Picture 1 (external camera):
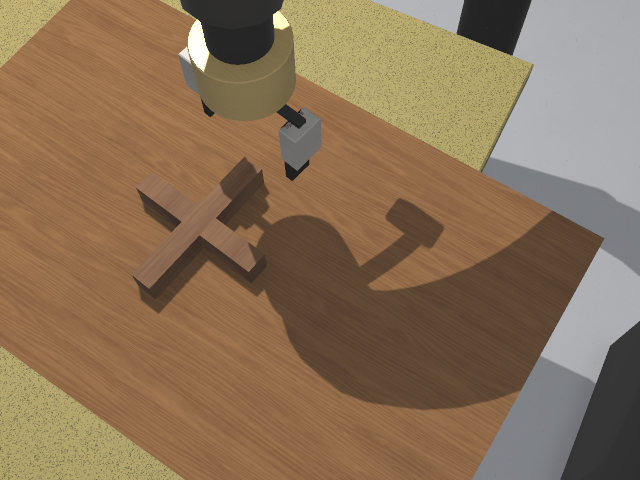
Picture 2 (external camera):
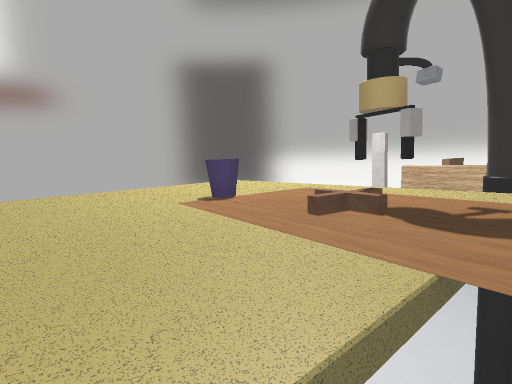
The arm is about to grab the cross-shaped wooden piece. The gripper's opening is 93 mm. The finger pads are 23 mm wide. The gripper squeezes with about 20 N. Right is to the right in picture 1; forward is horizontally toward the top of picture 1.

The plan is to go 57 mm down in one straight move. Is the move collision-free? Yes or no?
Yes
